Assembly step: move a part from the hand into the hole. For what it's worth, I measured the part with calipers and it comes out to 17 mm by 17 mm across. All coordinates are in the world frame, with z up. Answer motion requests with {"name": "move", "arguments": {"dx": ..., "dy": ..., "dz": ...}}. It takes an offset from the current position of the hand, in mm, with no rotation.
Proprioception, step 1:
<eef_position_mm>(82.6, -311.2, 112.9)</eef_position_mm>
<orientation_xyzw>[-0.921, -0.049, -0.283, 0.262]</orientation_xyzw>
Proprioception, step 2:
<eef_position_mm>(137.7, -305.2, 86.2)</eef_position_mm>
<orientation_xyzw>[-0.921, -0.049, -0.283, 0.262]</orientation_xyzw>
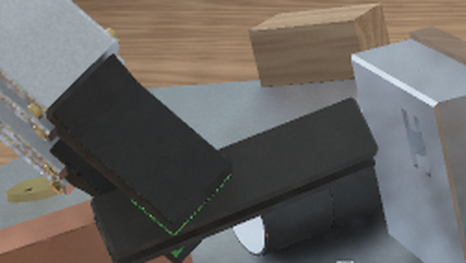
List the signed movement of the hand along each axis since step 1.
(55.1, 6.0, -26.7)

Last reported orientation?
[-0.921, -0.049, -0.283, 0.262]

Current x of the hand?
137.7

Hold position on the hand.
{"name": "move", "arguments": {"dx": 0.0, "dy": 0.0, "dz": 0.0}}
